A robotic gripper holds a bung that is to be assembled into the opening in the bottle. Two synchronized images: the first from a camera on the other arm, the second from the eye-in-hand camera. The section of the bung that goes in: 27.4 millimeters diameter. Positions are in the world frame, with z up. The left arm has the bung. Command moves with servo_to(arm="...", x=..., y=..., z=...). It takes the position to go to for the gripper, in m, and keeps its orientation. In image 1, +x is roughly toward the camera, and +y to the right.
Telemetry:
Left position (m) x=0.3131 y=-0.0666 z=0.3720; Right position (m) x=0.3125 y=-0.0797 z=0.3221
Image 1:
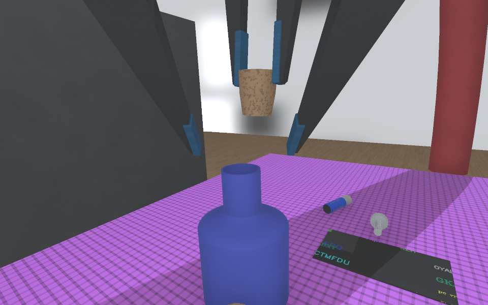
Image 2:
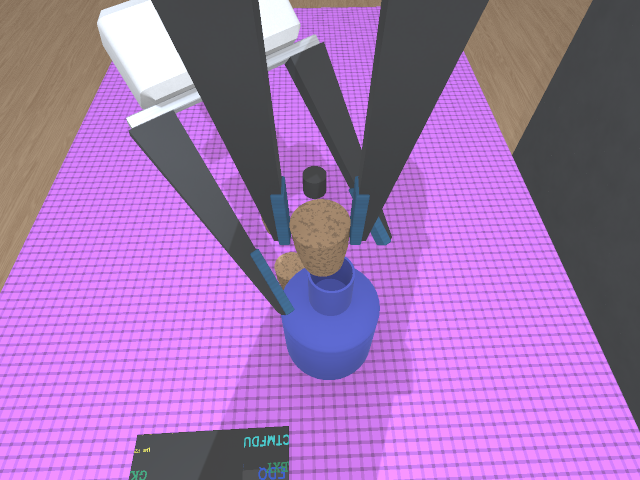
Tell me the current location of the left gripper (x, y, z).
x=0.3131 y=-0.0666 z=0.3720

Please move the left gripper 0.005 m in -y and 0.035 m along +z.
servo_to(arm="left", x=0.3131, y=-0.0716, z=0.4070)
